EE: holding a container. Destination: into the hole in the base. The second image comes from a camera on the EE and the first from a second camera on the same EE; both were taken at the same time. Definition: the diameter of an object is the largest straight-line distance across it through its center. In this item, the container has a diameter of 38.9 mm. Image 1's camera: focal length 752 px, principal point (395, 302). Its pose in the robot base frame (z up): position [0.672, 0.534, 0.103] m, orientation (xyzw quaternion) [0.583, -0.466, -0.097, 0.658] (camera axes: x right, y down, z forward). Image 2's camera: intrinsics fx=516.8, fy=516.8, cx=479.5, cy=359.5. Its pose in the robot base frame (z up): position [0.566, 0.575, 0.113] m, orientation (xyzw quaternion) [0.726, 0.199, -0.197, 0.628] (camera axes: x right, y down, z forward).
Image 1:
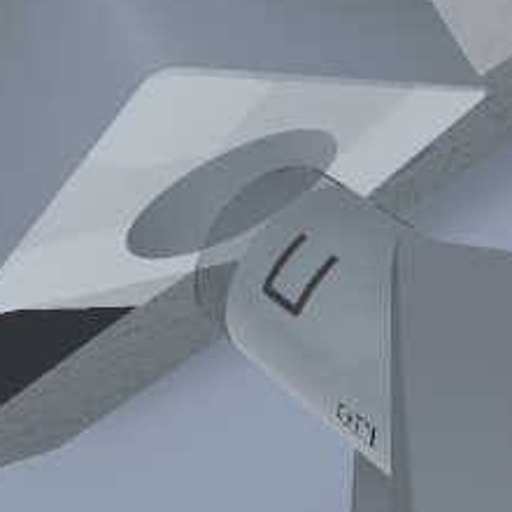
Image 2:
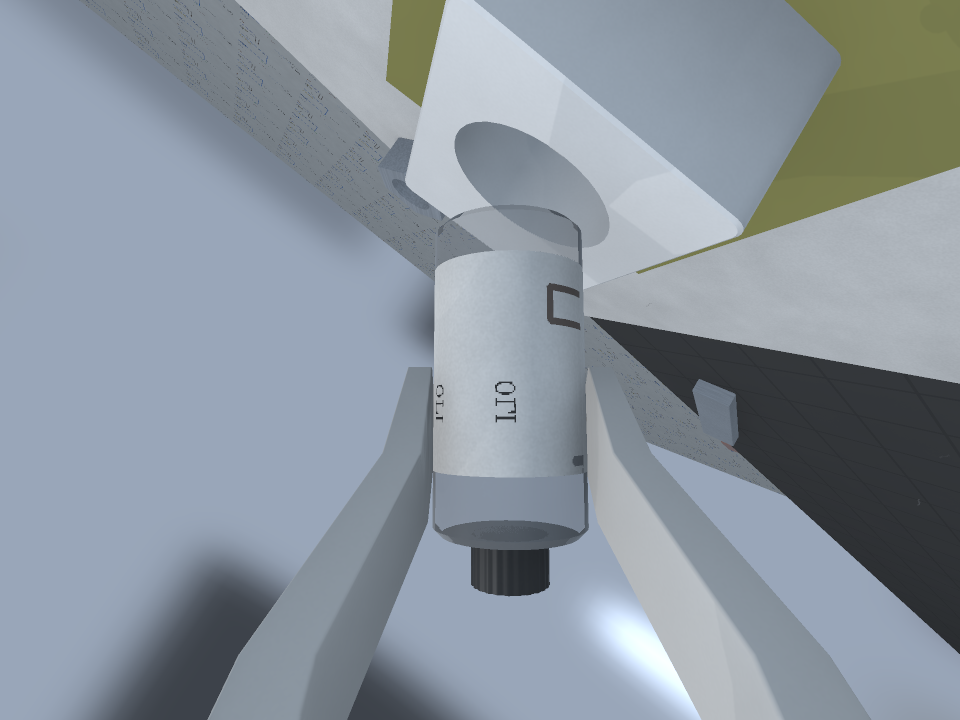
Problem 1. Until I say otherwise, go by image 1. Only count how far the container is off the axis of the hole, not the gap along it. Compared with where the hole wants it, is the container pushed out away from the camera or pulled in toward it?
Pulled in

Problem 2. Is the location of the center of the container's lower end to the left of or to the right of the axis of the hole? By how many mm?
0.5 mm right

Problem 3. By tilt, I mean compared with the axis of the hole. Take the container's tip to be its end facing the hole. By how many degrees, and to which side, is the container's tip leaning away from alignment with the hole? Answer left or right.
19 degrees, left

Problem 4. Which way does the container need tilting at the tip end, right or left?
Right

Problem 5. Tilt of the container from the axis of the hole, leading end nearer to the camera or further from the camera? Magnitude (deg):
27° further

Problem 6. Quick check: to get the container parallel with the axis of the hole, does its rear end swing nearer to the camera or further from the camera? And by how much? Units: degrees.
27° further

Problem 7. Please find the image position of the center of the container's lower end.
(267, 248)

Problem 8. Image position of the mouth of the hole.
(236, 198)

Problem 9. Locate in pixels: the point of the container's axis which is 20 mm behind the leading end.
(333, 296)

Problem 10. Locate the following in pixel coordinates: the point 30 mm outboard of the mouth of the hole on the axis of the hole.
(305, 320)

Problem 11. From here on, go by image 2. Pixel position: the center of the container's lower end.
(507, 231)

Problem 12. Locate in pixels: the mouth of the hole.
(529, 191)

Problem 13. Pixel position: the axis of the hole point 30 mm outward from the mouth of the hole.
(470, 281)

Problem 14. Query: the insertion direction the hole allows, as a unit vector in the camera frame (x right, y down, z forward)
[0.54, -0.83, 0.13]

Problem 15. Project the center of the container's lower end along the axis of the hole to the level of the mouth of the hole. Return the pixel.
(533, 193)

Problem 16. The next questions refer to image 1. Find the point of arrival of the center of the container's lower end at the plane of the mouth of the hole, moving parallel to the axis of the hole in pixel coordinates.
(237, 195)

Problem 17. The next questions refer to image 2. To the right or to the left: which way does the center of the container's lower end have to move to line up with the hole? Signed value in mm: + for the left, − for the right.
1.2

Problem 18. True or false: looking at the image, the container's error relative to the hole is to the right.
True

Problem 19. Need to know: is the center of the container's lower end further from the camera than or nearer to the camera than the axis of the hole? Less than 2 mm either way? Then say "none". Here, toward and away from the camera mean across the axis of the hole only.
none
